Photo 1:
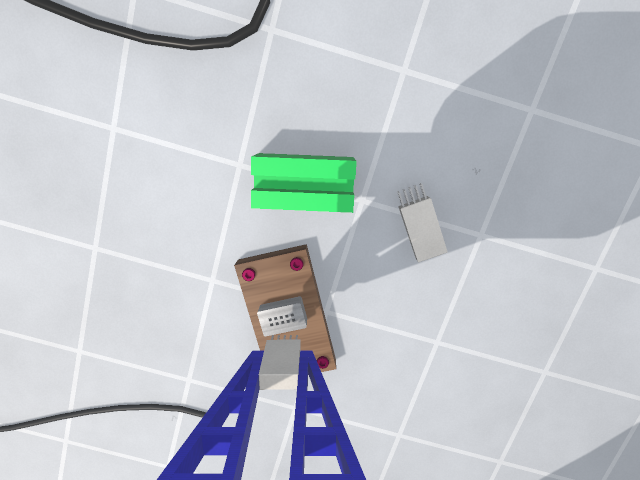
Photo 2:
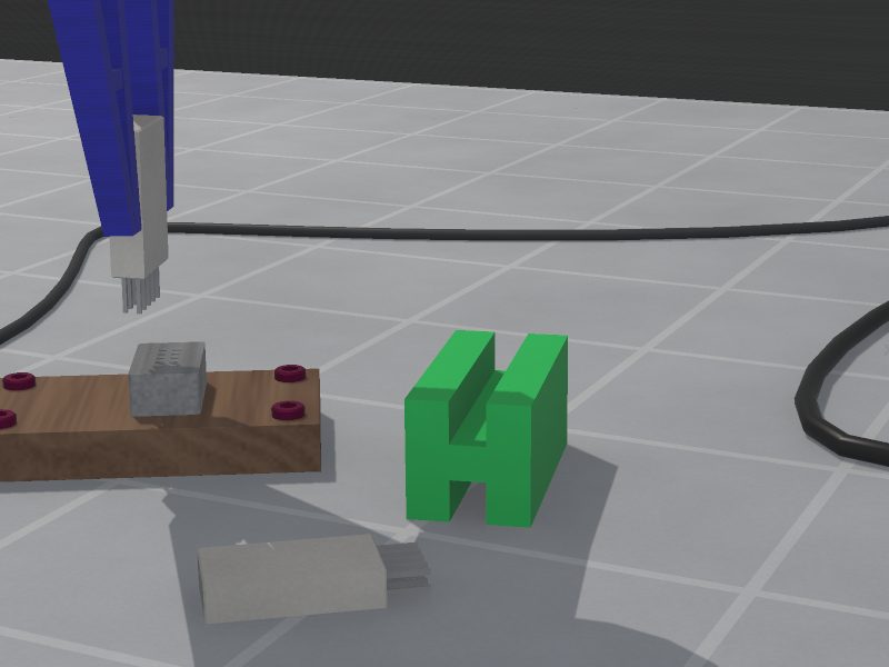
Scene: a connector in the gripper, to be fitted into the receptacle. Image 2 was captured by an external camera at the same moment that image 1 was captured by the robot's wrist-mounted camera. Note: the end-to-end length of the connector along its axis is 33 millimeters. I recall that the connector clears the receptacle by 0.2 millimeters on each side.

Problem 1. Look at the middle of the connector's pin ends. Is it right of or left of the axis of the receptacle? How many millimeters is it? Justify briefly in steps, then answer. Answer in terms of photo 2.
Tip at (141, 304), receptacle at (167, 357)
Gap along the axis ≈ 10.4 mm
Pushed straight in, it lands at (145, 360)
Its miss has a component of 22.7 px left
Scale that way ≈ 5.59 px/mm
Offset = 22.7 / 5.59 = 4.1 mm
Answer: Left, 4.1 mm
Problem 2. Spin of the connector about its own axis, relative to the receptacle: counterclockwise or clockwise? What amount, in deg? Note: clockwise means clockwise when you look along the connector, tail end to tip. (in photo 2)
Clockwise, 13 degrees
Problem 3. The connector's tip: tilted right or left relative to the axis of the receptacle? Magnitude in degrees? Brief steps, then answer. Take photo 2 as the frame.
Tip at (141, 304)
30 mm back along its center line: (135, 139)
If it were straight, that would be at (132, 138)
The difference has a component of 3.0 px right
At about 5.81 px/mm, that's 3.0 / 5.81 = 0.5 mm
Its tail end leans asin(0.5 / 30) = 1° that way, so its tip points left
Answer: Left, 1 degree
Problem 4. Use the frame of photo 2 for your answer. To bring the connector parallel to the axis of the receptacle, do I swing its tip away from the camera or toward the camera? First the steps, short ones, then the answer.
If it were straight, the connector would be seen about 75° from end-on
It's seen about 73° from end-on
Its tail end leans 75 - 73 = 2° toward the camera, so its tip points away from the camera
Answer: Toward
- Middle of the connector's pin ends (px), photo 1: (284, 338)
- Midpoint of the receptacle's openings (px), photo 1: (281, 320)
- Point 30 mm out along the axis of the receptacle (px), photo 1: (274, 355)
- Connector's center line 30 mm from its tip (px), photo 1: (279, 377)
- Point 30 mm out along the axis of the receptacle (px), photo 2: (158, 195)
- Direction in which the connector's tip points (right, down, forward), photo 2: [-0.01, 0.95, 0.30]
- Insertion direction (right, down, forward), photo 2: [0.01, 0.96, 0.27]
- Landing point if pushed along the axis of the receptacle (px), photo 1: (287, 327)
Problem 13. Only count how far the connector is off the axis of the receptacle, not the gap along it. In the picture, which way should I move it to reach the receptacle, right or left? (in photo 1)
left
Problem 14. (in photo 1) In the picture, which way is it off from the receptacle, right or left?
right
